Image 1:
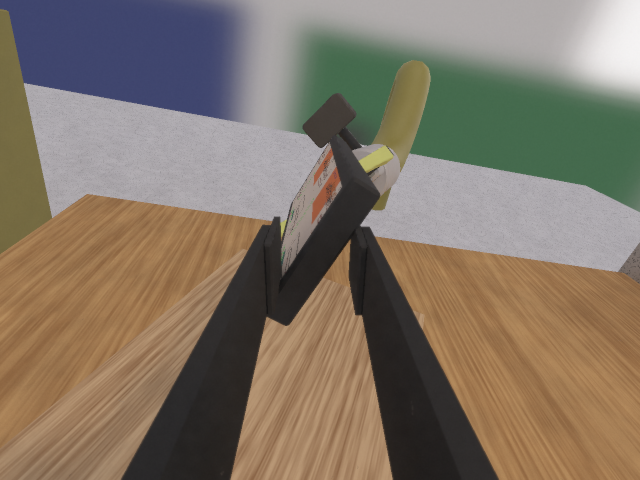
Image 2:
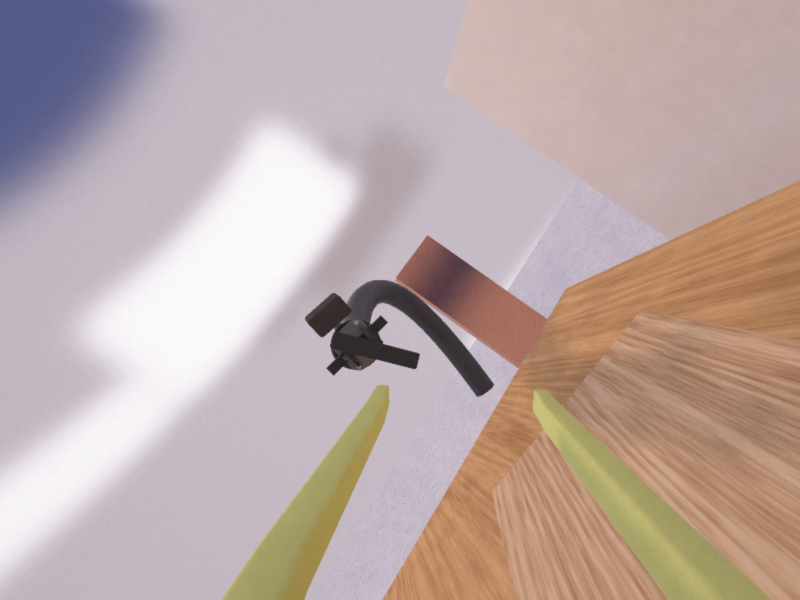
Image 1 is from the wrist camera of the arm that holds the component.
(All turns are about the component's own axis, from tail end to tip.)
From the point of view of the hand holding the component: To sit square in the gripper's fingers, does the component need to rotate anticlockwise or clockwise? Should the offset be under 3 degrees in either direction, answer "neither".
anticlockwise

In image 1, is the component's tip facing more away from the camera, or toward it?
away

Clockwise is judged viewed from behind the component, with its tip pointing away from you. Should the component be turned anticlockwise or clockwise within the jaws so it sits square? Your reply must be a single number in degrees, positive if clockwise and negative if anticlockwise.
-31
